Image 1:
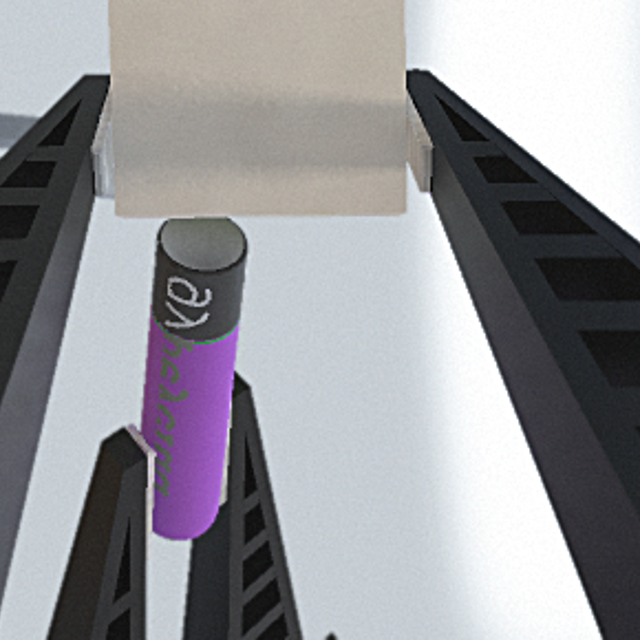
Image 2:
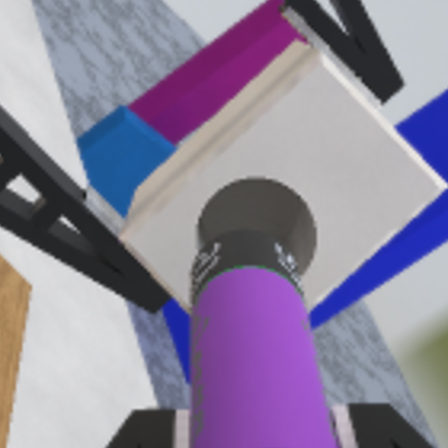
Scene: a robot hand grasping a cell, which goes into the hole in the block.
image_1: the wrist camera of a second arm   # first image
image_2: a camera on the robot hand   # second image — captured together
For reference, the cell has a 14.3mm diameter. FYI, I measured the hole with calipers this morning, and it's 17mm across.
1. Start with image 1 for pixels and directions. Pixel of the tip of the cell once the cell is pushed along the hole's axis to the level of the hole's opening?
[200, 172]
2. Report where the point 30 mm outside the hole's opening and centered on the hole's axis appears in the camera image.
[229, 363]
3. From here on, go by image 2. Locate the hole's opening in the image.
[256, 237]
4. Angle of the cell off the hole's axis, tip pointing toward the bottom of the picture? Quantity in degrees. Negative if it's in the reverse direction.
-11
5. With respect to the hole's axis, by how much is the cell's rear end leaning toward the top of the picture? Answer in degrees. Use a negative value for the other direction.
-11
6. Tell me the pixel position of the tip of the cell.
[244, 278]
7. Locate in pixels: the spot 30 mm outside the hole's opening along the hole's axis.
[267, 293]
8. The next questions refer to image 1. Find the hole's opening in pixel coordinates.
[224, 175]
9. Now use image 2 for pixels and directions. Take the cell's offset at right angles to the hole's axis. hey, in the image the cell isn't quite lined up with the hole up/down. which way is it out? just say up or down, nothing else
down
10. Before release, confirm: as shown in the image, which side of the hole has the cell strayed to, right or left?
Left
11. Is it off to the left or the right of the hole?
left
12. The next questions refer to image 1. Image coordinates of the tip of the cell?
[202, 239]
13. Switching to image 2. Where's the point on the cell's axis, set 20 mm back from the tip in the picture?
[252, 353]
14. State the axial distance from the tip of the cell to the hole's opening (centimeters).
1.06
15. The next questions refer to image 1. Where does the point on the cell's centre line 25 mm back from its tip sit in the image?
[189, 373]
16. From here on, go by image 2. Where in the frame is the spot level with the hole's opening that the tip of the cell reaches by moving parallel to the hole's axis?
[241, 259]
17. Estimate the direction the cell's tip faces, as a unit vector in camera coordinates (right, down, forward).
[0.05, -0.25, 0.97]
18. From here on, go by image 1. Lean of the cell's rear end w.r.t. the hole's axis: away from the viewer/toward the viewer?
Away
